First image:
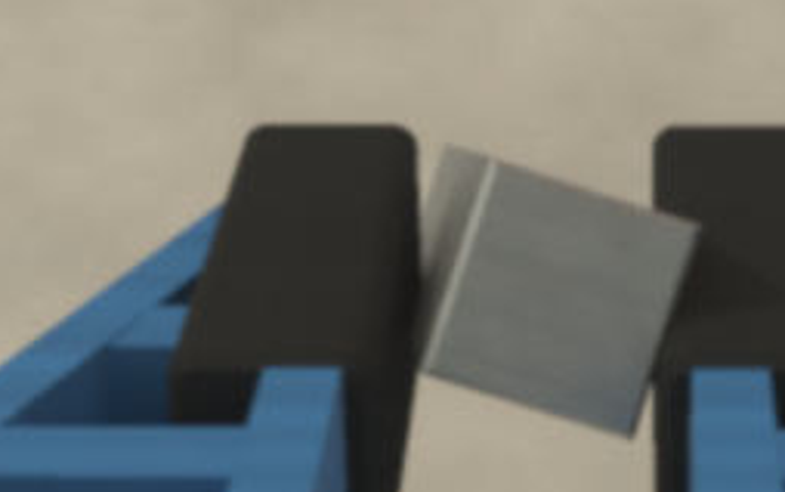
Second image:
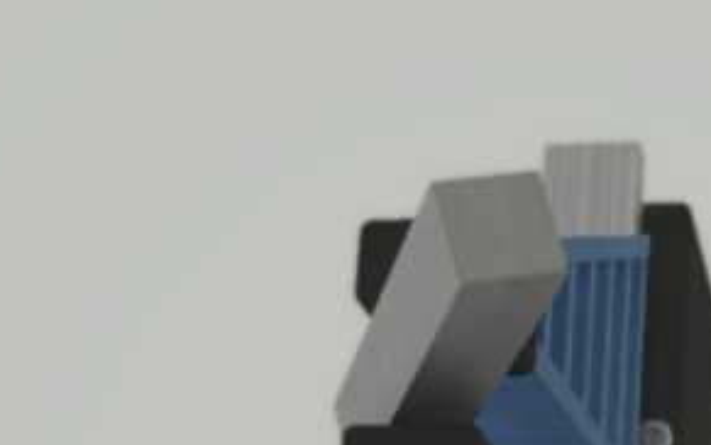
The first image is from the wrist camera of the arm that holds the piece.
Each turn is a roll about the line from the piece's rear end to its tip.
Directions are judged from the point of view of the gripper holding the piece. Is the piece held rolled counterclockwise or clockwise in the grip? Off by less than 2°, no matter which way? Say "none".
Clockwise
